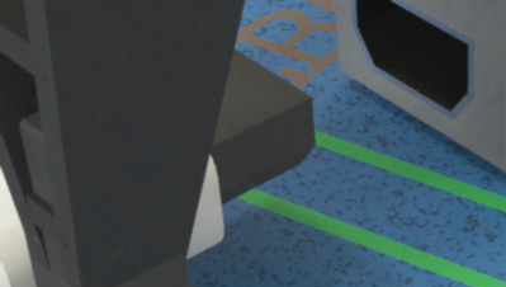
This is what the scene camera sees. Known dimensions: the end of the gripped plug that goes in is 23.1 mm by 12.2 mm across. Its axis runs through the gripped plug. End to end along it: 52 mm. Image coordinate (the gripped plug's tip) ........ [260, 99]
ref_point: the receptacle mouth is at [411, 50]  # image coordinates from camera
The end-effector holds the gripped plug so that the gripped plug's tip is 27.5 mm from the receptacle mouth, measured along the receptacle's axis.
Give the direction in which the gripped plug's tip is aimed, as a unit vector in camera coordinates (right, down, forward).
[0.70, -0.45, 0.56]
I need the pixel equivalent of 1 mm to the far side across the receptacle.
3.9
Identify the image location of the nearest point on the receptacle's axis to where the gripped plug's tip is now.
[260, 125]
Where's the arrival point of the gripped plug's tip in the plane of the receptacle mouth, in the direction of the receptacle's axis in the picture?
[413, 25]
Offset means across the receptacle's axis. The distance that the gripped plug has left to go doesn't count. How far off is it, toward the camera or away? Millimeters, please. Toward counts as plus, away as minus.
+3.2 mm
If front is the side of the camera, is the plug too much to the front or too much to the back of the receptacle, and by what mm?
Too much to the front, 3.2 mm.
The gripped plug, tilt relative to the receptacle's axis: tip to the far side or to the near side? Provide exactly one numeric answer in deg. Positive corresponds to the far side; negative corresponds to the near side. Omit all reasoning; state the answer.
0
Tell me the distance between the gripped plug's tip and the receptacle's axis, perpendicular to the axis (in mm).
4.4
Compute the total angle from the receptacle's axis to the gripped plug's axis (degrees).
0
